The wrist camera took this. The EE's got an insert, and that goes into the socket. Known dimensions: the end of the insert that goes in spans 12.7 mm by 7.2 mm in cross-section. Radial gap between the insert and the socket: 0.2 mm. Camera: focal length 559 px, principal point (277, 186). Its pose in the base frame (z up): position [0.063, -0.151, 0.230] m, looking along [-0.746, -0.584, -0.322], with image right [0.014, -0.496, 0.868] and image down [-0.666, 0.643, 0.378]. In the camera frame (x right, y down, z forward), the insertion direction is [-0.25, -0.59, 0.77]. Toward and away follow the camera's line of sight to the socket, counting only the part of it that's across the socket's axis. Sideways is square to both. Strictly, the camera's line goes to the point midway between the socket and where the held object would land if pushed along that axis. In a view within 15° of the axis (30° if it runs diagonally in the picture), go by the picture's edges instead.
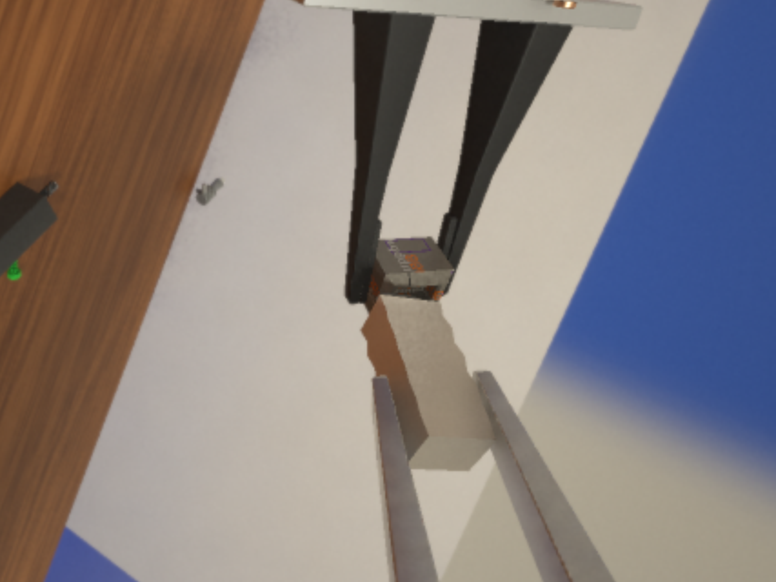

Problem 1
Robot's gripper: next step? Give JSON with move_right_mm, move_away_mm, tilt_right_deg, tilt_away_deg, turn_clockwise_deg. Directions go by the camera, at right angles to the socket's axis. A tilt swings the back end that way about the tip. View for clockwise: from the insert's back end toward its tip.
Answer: {"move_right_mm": 5.7, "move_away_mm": 4.5, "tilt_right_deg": 7, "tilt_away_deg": 4, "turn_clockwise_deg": -7}
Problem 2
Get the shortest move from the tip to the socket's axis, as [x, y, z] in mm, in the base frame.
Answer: [-1.7, -4.7, 5.3]
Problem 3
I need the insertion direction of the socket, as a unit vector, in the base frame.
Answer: [-0.18, -0.71, -0.68]
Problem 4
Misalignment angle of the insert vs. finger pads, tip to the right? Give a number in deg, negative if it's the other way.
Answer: -5
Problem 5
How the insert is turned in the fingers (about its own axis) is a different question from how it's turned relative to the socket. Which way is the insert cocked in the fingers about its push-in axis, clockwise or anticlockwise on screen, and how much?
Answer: clockwise, 20°
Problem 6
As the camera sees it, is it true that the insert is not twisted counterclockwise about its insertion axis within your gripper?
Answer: Yes
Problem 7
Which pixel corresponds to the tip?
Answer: (394, 301)
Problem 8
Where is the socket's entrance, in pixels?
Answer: (415, 297)
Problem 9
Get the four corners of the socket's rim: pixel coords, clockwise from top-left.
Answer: (398, 290), (439, 286), (431, 304), (391, 308)
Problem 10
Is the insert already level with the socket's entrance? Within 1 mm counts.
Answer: Yes
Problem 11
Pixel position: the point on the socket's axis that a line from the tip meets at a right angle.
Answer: (416, 299)
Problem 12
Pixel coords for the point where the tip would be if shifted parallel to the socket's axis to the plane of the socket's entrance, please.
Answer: (393, 298)
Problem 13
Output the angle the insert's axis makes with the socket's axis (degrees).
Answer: 8 deg
